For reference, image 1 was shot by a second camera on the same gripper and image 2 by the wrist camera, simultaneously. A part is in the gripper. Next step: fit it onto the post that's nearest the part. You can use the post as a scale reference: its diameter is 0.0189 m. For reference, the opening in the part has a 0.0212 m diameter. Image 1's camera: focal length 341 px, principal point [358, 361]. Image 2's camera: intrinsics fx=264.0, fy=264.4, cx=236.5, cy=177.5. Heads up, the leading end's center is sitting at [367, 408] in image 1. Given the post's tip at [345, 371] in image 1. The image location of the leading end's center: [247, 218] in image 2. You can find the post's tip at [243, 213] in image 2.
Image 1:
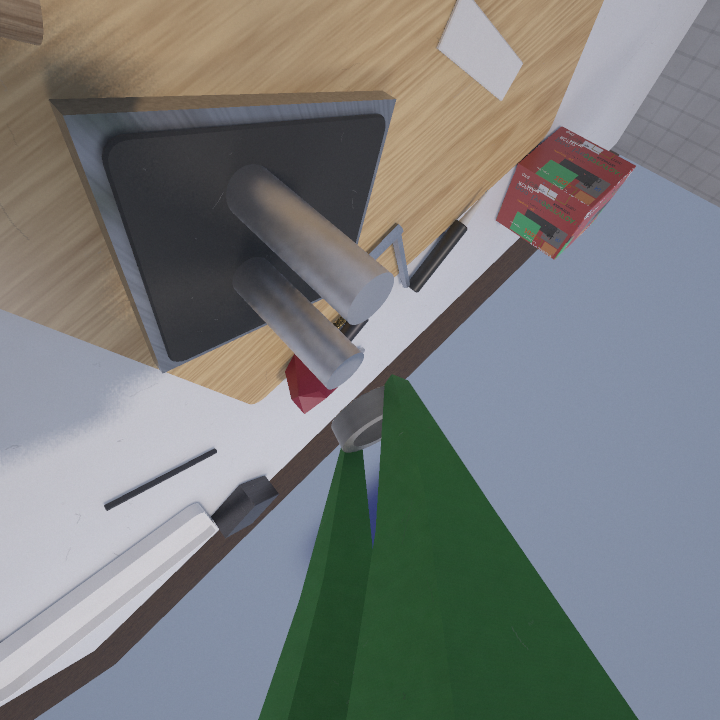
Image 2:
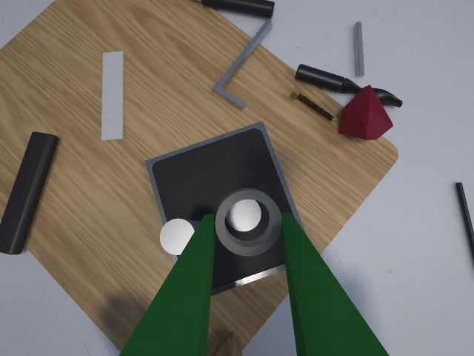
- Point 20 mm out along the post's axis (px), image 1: [382, 409]
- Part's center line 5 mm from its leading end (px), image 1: [374, 420]
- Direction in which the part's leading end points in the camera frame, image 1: [-0.47, -0.77, 0.44]
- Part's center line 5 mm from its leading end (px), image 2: [248, 221]
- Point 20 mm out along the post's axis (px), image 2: [242, 211]
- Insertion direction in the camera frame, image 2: [0.04, 0.18, 0.98]
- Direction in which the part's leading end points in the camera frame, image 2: [-0.05, -0.07, 1.00]
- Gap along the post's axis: 16.2 mm
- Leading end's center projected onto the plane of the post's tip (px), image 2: [247, 219]
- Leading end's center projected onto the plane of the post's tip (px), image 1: [338, 377]
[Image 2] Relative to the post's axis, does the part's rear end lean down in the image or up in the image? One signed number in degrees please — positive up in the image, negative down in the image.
-14
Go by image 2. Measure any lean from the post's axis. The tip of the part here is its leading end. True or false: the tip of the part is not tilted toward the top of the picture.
False
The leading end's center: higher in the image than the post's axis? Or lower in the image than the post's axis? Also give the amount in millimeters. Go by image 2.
Lower, 3.3 mm
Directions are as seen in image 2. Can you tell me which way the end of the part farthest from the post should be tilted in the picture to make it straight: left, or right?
Left
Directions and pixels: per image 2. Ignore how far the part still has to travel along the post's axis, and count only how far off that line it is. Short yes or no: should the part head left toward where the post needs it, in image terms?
Yes
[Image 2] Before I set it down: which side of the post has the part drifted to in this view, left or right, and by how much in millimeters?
Right, 2.0 millimeters
